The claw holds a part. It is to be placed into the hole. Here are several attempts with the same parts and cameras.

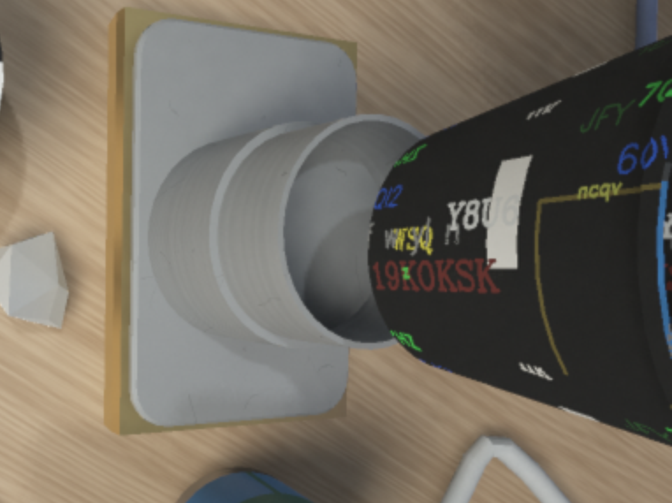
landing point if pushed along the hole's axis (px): [374, 252]
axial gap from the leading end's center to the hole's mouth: 21.9 mm

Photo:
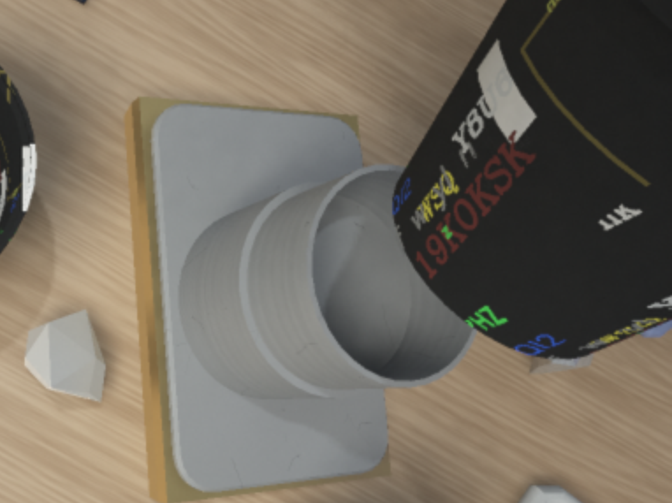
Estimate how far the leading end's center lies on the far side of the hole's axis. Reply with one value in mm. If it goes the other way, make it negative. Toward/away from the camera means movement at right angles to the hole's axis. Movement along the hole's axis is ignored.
-7.2
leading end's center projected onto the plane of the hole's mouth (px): [373, 277]
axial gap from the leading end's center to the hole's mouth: 32.8 mm
